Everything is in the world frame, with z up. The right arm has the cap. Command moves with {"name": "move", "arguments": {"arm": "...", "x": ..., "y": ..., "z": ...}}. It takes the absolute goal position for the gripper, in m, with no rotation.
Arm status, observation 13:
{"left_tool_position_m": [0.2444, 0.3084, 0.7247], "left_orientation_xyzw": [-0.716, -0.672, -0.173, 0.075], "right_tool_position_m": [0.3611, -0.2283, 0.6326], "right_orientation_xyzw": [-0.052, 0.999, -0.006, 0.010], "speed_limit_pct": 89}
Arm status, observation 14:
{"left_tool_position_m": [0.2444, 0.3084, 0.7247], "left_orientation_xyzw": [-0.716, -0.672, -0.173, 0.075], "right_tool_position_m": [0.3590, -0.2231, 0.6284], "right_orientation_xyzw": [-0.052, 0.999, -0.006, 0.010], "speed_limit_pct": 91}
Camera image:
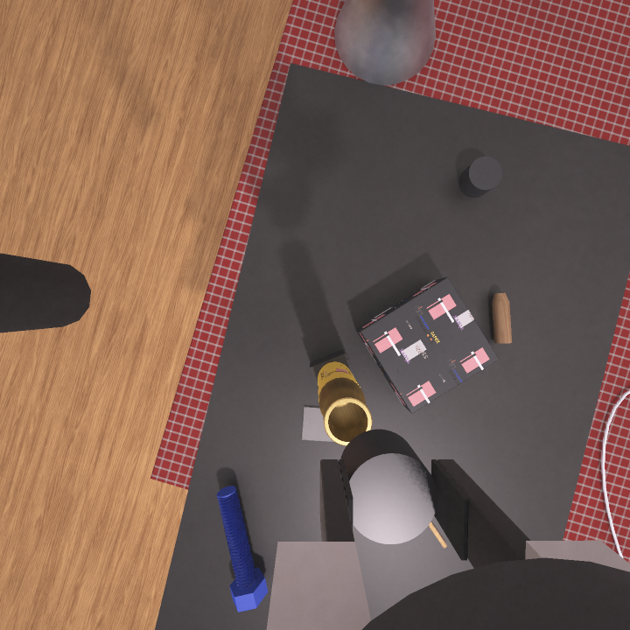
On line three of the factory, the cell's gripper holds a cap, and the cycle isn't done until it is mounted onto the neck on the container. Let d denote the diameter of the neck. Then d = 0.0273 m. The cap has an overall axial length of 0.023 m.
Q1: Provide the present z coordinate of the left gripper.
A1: 0.7247
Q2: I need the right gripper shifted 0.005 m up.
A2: {"name": "move", "arguments": {"arm": "right", "x": 0.3590, "y": -0.2231, "z": 0.6334}}
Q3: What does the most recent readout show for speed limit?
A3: 91%
